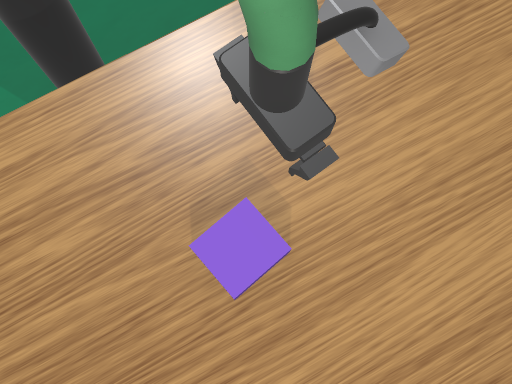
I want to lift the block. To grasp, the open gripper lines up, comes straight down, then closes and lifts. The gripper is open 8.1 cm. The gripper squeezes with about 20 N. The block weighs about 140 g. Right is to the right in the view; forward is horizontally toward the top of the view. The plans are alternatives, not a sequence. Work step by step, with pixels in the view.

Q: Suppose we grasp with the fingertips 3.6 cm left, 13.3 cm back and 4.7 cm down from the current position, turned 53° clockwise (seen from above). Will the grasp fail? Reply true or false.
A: Open fingertips: (220, 319) and (245, 238)
Their height above the table: 1.2 cm
Way in: a finger hits the block at (257, 238).
Answer: true

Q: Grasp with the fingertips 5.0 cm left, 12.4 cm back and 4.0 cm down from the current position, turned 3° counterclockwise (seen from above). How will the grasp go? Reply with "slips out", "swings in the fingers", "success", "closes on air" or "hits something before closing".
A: Open fingertips: (191, 235) and (245, 301)
Their height above the table: 1.9 cm
Way in: clear.
The fingers overlap it by 1.5 cm from their tips.
Width at the pads: 6.5 cm
Once gripped, the pads press on it head-on.
Weight: about 140 g
Center of mass: (240, 249), 2.9 cm horizontally from the middle of where it's gripped
The pads can hold that.
Answer: success

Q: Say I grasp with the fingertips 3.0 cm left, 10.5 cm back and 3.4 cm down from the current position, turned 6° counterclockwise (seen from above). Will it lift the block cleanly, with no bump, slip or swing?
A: Open fingertips: (211, 216) and (268, 279)
Their height above the table: 2.5 cm
Way in: clear.
The fingers overlap it by 0.9 cm from their tips.
Width at the pads: 6.4 cm
Once gripped, the pads press on it head-on.
Weight: about 140 g
Center of mass: (240, 249), 0.0 cm horizontally from the middle of where it's gripped
The pads can hold that.
Answer: Yes

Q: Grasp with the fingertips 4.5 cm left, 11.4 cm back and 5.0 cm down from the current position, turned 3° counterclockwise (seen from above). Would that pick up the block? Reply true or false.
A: Open fingertips: (198, 227) and (250, 291)
Their height above the table: 0.9 cm
Way in: clear.
The fingers overlap it by 2.5 cm from their tips.
Width at the pads: 6.4 cm
Once gripped, the pads press on it head-on.
Weight: about 140 g
Center of mass: (240, 249), 1.8 cm horizontally from the middle of where it's gripped
The pads can hold that.
Answer: true

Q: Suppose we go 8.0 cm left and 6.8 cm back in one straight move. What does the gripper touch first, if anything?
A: Path of the gripper's tip: (271, 130) to (184, 201)
Height above the table: 5.9 cm to 5.9 cm
Nothing is in the way.
Answer: Nothing
